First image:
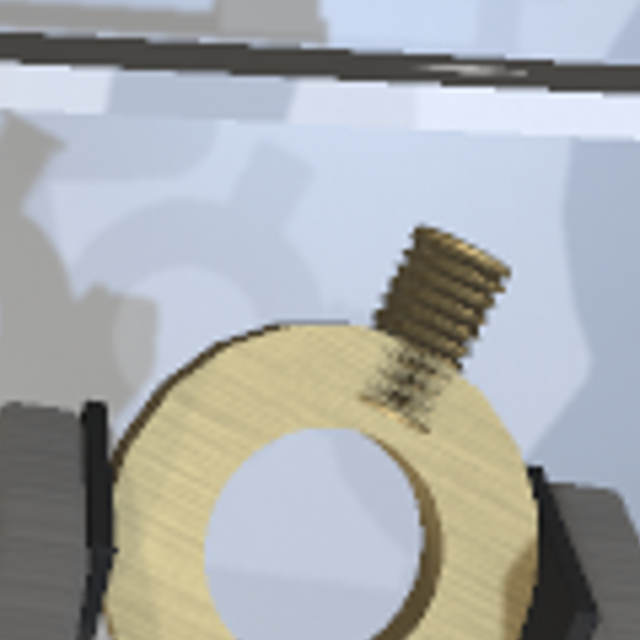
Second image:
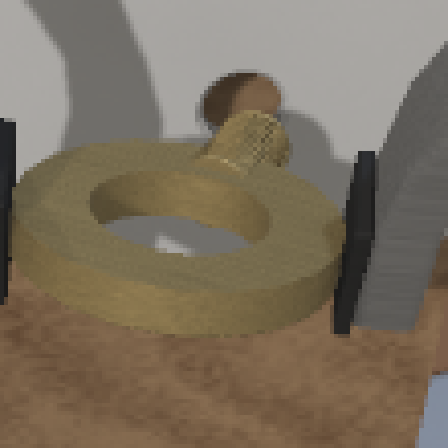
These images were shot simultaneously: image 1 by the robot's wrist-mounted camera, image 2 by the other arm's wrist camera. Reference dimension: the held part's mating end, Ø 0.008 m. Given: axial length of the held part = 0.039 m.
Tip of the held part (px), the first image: [464, 249]
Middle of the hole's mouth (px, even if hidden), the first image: [466, 107]
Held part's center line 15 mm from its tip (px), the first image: [370, 437]
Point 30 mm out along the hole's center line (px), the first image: [432, 512]
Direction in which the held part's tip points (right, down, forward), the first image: [0.46, -0.89, 0.08]
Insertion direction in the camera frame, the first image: [0.06, -0.99, -0.16]
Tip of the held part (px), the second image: [255, 145]
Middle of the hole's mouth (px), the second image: [243, 112]
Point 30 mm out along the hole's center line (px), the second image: [275, 282]
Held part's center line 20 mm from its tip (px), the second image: [189, 219]
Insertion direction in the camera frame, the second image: [-0.05, -0.66, 0.75]
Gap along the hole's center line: 9.9 mm
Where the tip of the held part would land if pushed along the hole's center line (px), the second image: [245, 93]
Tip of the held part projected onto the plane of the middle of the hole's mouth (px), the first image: [475, 110]

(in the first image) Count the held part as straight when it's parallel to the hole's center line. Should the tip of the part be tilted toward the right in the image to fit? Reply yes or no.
no

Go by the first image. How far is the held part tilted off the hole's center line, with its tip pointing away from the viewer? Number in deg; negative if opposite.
18

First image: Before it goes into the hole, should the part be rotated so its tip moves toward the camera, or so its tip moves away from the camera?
It should be rotated so its tip moves toward the camera.

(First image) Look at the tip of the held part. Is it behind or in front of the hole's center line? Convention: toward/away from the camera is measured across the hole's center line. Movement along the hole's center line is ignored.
In front

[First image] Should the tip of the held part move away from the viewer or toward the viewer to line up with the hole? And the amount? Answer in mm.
Away, 2.2 mm

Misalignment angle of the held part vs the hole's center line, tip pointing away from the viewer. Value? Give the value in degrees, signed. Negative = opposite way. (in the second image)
17

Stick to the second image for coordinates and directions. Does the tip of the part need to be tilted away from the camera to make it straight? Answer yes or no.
no
